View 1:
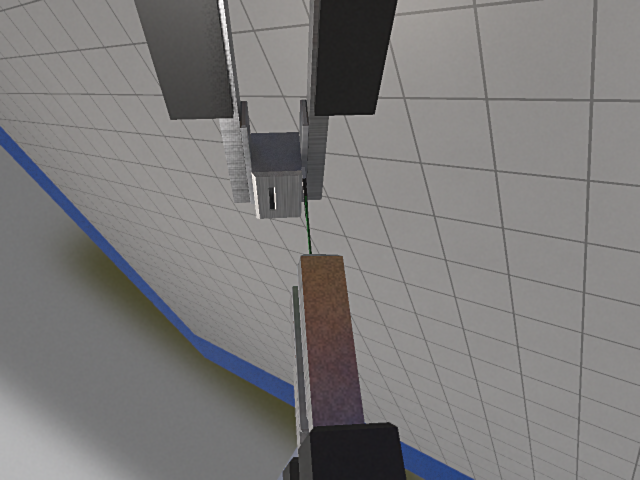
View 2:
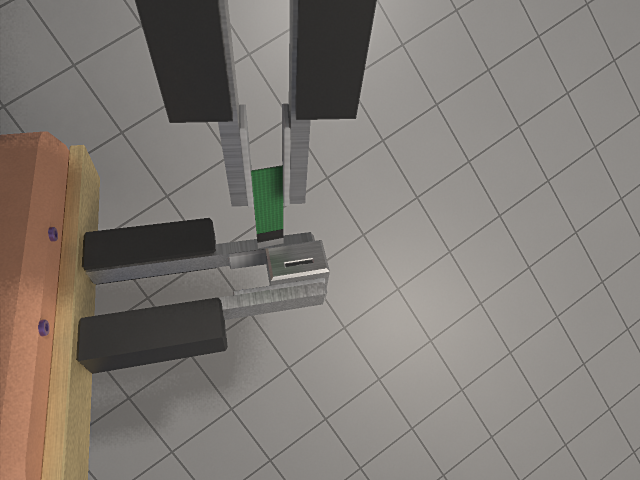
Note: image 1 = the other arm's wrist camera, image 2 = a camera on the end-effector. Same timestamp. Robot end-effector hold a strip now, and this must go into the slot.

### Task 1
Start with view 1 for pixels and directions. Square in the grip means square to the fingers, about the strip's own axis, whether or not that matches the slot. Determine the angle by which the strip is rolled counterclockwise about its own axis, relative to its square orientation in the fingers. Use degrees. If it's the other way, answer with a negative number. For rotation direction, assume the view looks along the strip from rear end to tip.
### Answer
9.7

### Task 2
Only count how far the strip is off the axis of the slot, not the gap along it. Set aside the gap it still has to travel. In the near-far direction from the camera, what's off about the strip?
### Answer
It's too near the camera.

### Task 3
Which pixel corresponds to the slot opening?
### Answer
(272, 199)

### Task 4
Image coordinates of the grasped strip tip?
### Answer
(303, 178)

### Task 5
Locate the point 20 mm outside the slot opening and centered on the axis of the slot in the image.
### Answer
(274, 257)

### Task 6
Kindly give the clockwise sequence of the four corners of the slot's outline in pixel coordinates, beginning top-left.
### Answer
(268, 188), (273, 188), (275, 209), (270, 209)

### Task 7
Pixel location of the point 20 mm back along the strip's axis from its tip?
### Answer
(309, 238)

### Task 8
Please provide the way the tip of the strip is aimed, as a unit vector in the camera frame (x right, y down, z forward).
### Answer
[-0.08, -0.83, 0.55]

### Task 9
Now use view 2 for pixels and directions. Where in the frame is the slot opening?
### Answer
(299, 262)

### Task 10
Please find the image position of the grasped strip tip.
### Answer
(270, 244)

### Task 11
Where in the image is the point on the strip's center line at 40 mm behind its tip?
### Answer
(267, 178)

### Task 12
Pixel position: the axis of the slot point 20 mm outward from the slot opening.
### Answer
(300, 234)

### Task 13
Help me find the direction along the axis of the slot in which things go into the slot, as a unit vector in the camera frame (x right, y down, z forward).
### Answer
[-0.07, 0.53, 0.84]

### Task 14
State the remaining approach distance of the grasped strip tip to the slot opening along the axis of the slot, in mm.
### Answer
0.2 mm

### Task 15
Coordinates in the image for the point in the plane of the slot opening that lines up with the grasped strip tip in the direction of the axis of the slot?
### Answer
(270, 245)

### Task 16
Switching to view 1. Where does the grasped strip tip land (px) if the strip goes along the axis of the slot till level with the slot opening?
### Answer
(303, 178)

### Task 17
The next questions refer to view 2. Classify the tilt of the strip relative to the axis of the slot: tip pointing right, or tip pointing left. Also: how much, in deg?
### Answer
Right, 0.2 degrees
